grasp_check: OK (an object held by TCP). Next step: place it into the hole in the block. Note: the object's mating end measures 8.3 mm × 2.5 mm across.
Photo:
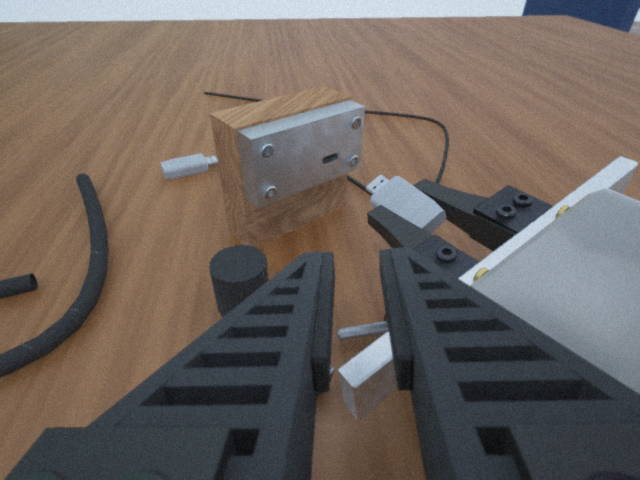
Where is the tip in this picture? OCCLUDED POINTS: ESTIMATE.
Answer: (373, 182)
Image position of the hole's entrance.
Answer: (330, 158)
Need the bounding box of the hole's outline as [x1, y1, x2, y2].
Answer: [322, 152, 338, 163]
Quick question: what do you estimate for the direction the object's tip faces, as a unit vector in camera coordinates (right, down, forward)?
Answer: [-0.52, -0.57, 0.64]
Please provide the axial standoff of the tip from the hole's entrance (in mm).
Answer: 25.6 mm
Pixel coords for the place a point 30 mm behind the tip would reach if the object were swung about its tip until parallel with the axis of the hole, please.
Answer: (437, 217)
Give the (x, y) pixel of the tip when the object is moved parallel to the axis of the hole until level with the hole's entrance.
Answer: (330, 158)
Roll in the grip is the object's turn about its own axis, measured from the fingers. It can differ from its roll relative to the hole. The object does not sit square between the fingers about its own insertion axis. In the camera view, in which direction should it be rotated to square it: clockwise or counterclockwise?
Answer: Clockwise
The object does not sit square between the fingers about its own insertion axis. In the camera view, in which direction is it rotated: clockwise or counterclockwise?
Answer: Counterclockwise
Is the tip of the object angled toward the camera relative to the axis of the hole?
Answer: no
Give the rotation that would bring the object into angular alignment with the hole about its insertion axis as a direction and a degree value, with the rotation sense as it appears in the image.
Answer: clockwise 29 deg
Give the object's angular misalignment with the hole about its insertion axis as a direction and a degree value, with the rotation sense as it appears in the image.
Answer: anticlockwise 29 deg
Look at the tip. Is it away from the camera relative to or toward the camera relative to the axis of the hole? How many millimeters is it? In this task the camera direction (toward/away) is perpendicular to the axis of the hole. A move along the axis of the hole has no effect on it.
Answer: away, 0.1 mm
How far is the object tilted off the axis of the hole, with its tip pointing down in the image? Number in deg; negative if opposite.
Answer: -7
